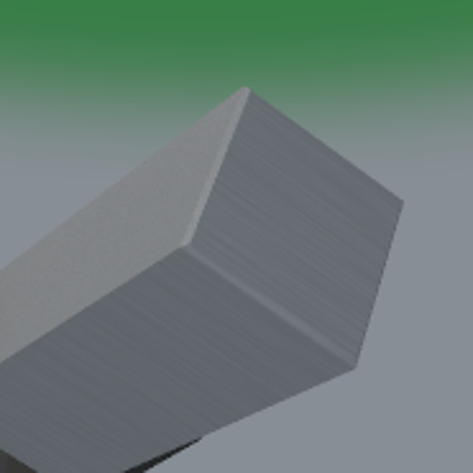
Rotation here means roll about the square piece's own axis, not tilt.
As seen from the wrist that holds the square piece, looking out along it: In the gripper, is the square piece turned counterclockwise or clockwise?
counterclockwise
